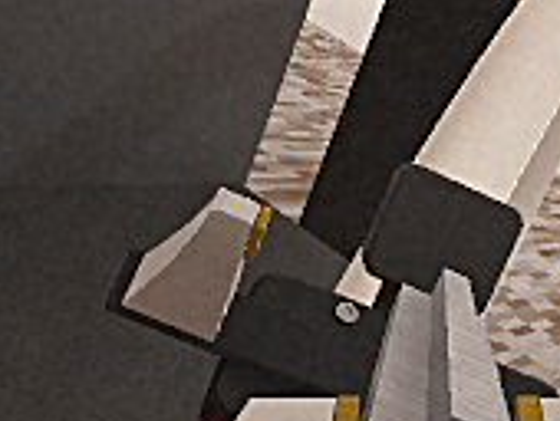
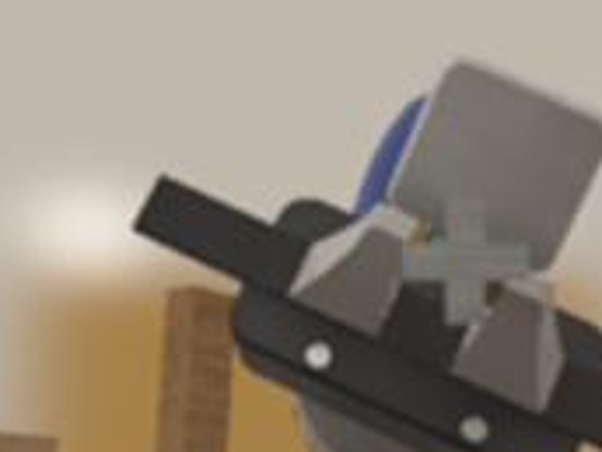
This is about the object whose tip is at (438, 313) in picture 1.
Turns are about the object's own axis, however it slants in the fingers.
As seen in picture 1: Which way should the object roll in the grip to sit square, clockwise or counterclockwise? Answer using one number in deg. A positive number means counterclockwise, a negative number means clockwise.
24
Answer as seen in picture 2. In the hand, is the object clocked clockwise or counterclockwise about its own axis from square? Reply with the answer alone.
Counterclockwise
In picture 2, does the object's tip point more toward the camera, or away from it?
Toward
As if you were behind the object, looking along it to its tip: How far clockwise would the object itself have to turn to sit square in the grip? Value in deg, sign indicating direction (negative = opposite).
-24
